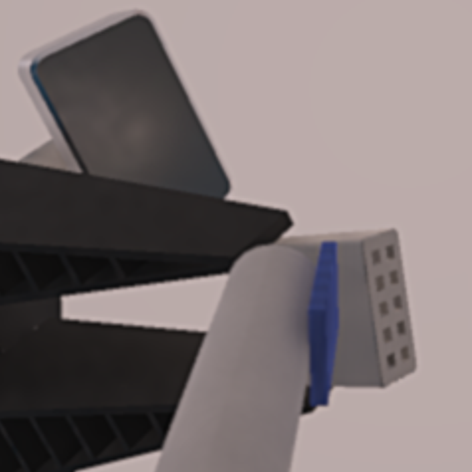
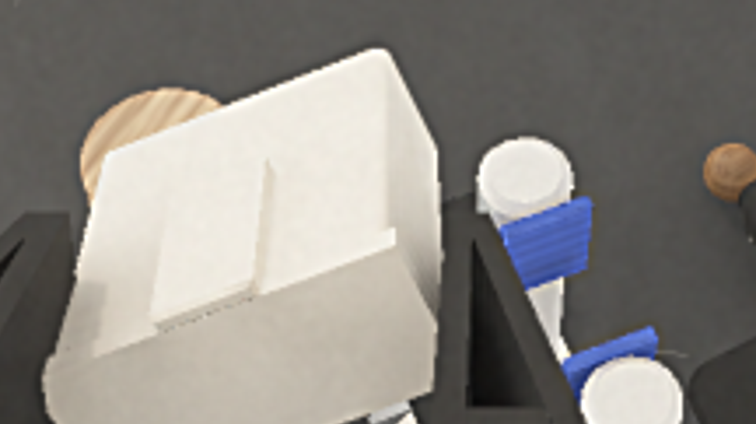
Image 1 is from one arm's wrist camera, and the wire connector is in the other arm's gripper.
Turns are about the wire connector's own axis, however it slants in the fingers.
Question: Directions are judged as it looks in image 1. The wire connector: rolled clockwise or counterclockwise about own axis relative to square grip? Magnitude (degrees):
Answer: clockwise, 22°
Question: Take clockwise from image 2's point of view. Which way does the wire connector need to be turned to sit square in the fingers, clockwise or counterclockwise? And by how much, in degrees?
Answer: clockwise, 22°
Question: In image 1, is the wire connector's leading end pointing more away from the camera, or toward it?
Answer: toward
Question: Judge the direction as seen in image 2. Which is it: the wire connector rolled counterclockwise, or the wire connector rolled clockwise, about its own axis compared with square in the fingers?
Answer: counterclockwise
